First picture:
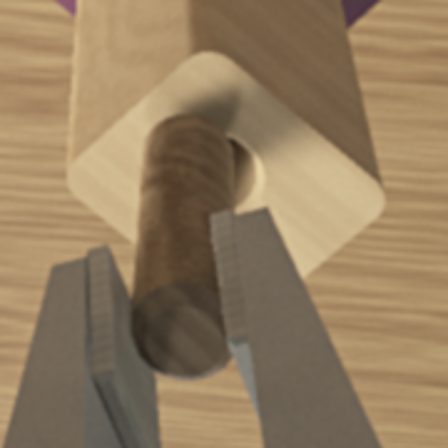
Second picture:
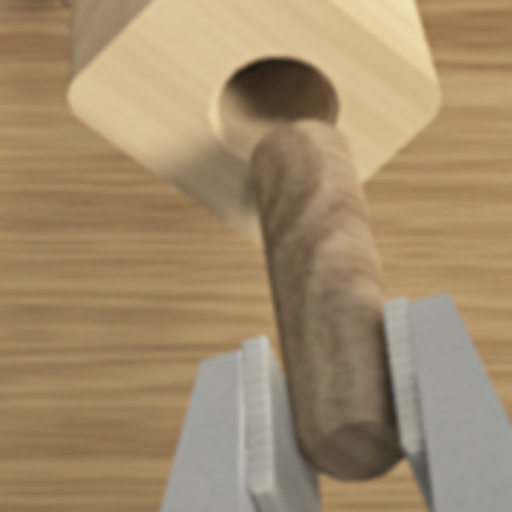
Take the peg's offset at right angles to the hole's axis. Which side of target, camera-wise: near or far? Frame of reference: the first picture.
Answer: Near.
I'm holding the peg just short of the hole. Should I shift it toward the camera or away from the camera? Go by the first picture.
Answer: I should shift it away from the camera.
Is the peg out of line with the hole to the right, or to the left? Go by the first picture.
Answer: left
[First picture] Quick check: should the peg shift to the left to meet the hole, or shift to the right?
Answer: It should shift to the right.
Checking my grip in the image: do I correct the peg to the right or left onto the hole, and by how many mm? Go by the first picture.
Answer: Right, 2 mm
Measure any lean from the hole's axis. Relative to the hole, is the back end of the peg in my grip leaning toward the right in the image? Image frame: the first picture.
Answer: No
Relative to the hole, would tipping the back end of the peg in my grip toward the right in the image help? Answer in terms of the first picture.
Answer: Yes
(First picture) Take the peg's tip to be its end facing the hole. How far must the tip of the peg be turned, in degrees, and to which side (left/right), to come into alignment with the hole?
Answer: 2 degrees, left
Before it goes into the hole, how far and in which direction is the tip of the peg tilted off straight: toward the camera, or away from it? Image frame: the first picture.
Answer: 7° away from the camera
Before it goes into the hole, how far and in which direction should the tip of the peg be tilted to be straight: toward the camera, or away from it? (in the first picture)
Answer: 7° toward the camera
